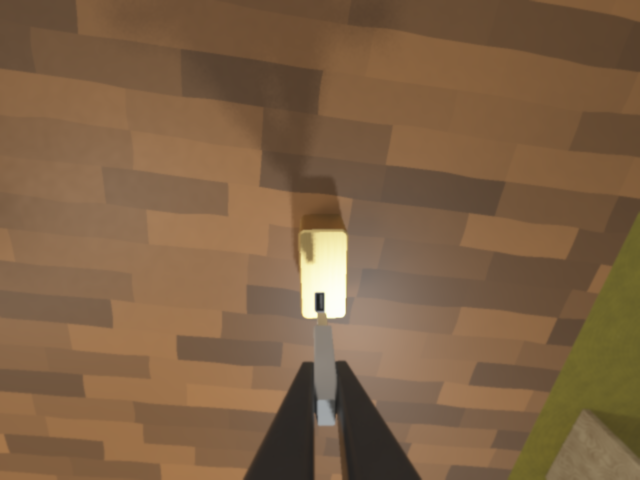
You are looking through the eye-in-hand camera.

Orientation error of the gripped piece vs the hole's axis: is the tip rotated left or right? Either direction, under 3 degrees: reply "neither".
neither
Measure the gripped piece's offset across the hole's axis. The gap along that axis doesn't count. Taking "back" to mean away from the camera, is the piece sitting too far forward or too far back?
too far forward
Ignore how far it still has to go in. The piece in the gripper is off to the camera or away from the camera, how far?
To the camera, 8.3 mm.
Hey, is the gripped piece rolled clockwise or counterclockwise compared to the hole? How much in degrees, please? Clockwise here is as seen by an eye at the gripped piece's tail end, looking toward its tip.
0.0 degrees
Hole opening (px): (319, 302)
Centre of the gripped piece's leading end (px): (321, 323)
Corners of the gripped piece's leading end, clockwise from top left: (316, 312), (326, 312), (326, 333), (317, 333)
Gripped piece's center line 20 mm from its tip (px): (323, 351)
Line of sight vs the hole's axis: 31.0 degrees
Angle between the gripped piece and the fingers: 0.0 degrees
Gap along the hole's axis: 32.6 mm
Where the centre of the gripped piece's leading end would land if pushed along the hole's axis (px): (320, 289)
